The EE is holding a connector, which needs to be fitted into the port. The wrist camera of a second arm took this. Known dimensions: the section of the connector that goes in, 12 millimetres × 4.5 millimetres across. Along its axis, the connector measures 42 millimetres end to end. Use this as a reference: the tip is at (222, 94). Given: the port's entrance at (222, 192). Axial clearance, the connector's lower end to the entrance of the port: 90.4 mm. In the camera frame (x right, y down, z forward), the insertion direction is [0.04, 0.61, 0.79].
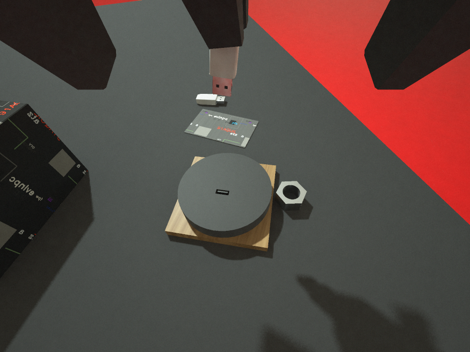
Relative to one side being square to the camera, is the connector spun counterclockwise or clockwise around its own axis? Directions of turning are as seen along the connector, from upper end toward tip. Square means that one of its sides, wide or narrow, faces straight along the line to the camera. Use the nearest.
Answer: clockwise
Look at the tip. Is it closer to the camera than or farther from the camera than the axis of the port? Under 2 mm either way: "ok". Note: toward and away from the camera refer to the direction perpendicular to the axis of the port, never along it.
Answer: farther
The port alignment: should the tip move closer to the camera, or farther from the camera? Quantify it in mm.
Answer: 14.1 mm closer
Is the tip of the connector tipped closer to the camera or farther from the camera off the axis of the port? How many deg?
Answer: 5° closer
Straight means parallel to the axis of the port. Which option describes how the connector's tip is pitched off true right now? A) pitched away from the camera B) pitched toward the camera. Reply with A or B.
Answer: B
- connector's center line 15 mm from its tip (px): (223, 69)
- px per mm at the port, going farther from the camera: 0.9
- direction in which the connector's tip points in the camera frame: [-0.10, 0.68, 0.72]
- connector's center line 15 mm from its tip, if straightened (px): (219, 70)
